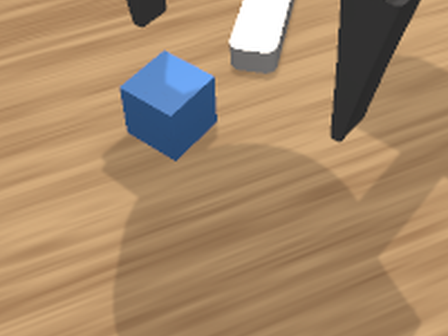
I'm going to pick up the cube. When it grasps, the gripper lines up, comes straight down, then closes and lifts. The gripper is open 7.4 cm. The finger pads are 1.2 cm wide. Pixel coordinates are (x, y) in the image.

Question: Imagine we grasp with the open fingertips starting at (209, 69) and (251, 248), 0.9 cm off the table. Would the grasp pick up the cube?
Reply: No.
